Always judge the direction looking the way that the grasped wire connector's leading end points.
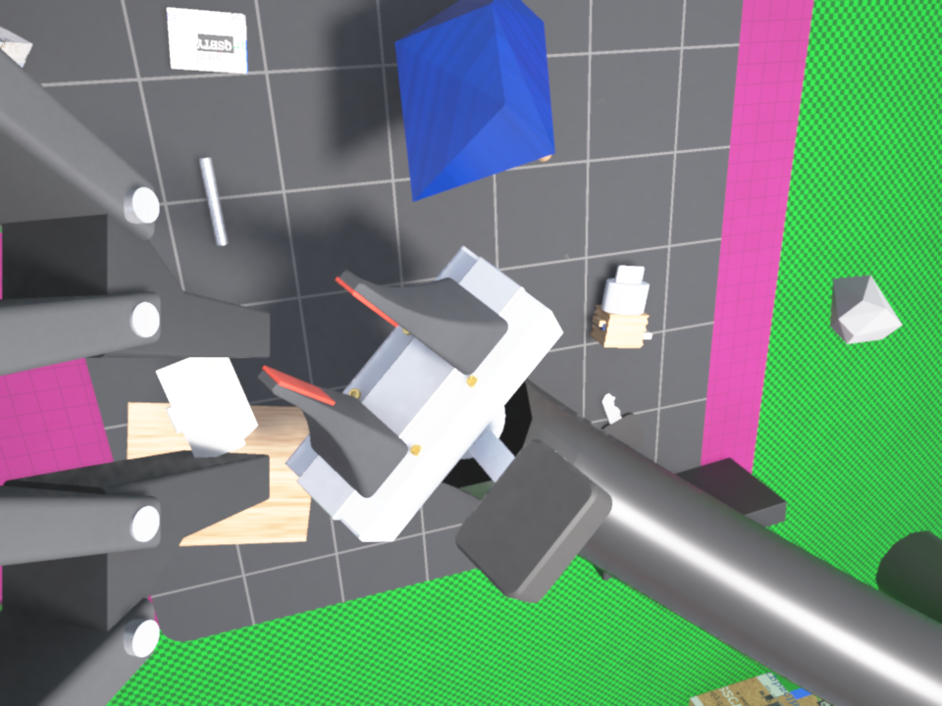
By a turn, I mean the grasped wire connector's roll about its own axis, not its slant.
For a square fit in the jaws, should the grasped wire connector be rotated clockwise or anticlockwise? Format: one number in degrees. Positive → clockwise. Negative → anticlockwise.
22
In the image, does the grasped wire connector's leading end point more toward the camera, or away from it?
Away
